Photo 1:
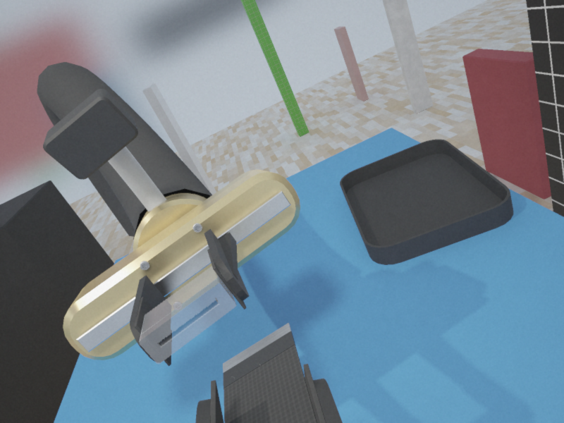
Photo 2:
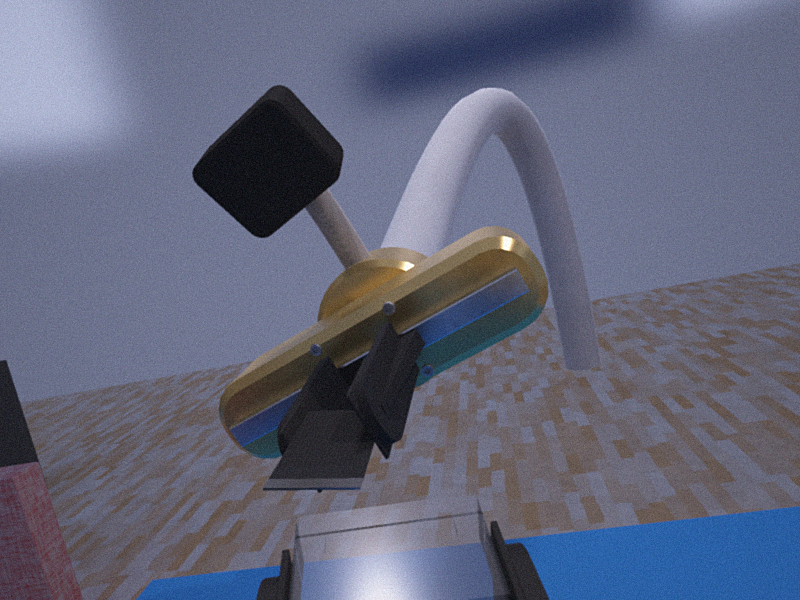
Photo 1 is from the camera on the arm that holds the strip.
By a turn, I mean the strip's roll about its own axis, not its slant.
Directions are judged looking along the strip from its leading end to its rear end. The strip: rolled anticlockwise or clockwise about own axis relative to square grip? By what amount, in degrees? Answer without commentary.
clockwise, 27 degrees
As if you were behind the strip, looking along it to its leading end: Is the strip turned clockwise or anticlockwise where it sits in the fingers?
anticlockwise
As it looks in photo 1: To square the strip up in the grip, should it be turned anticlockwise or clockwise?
clockwise
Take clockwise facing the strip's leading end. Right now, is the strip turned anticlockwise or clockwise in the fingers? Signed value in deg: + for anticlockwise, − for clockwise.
-27
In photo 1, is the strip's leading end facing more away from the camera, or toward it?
away
